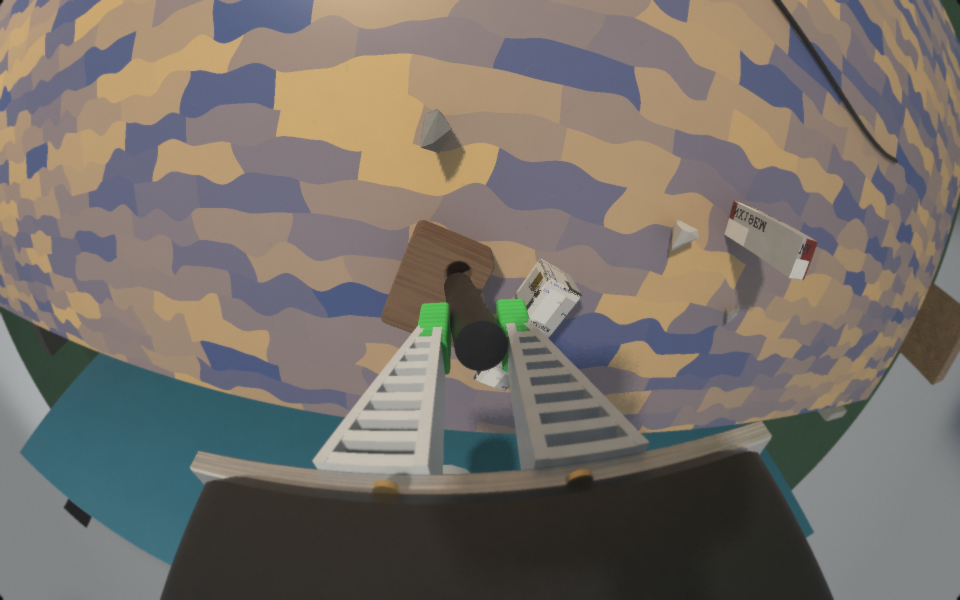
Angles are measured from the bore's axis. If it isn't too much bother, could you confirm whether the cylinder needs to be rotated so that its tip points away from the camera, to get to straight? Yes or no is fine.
No
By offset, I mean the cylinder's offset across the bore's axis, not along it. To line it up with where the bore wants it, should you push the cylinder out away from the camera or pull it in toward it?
Push out
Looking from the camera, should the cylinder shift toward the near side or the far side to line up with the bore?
Far side
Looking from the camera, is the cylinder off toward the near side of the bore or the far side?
Near side
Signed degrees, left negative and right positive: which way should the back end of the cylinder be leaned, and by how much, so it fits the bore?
-4°
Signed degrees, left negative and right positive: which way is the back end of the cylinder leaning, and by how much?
+4°
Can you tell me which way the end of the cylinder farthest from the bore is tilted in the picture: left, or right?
Right
